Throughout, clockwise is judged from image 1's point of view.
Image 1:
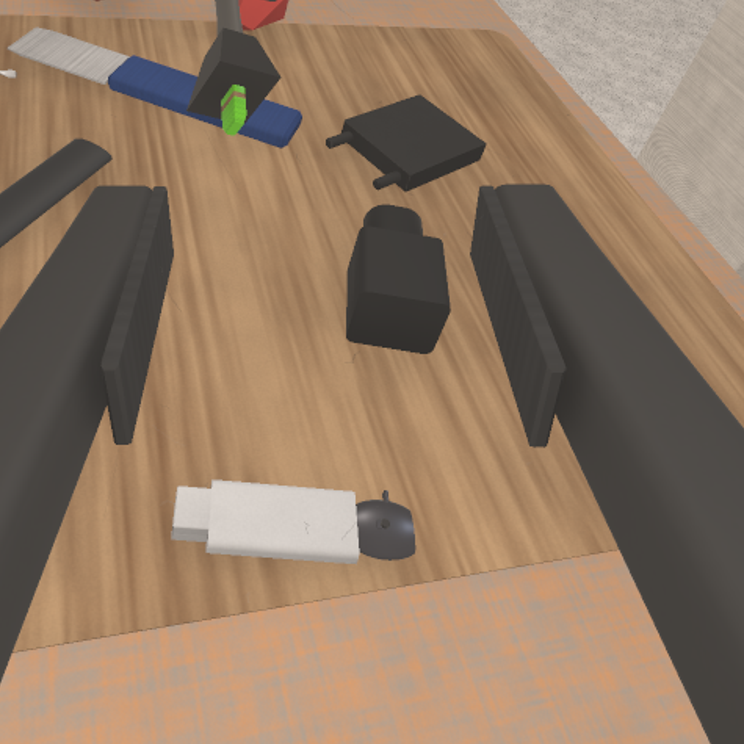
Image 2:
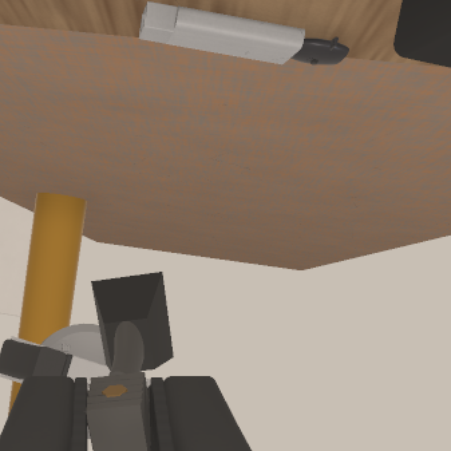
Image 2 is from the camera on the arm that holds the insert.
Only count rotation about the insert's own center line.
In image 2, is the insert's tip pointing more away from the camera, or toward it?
Away
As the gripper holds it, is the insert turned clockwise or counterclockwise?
Clockwise
